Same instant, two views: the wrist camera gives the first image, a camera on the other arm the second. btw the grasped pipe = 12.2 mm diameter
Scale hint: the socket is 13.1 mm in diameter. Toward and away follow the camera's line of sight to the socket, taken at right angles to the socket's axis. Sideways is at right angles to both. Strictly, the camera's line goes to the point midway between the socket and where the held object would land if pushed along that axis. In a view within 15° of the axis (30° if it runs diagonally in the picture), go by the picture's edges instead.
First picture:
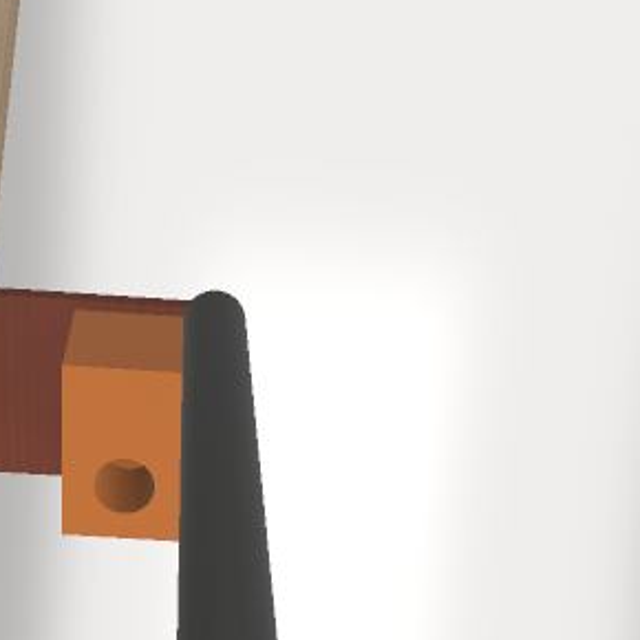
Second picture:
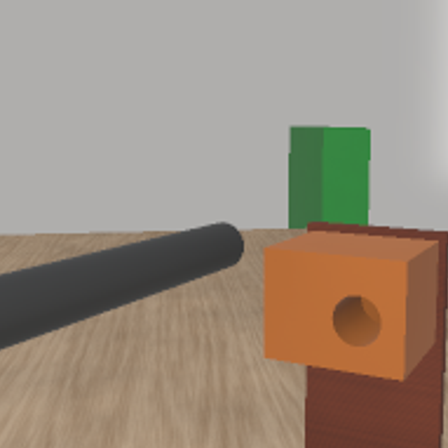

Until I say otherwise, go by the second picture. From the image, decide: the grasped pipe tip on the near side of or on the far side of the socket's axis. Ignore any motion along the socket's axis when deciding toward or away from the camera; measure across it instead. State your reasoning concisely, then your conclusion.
The second picture: tip at (224, 244), socket at (356, 321)
The first picture: tip at (214, 321), socket at (124, 486)
Let g be the gap along the axis, d the offset away from the second picture's camera, and s the offset downward in the second picture
s ≈ -32.1 mm
In the second picture it looks 16.4 mm out along the axis: 0.44 g + 0.88 d + 0.2 s = 16.4
In the first picture it looks -33.4 mm out along the axis: 0.47 g - 0.75 d + 0.46 s = -33.4
Solving: g = 1.0 mm, d = 25.4 mm
So: far side

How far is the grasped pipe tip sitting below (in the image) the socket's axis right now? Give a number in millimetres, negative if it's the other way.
-32.1
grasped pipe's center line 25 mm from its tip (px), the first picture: (216, 371)
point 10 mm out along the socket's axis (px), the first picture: (122, 509)
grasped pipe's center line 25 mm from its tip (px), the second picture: (165, 262)
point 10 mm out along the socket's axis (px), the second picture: (341, 332)
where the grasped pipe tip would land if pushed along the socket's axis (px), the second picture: (226, 244)
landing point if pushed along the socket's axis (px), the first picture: (214, 319)
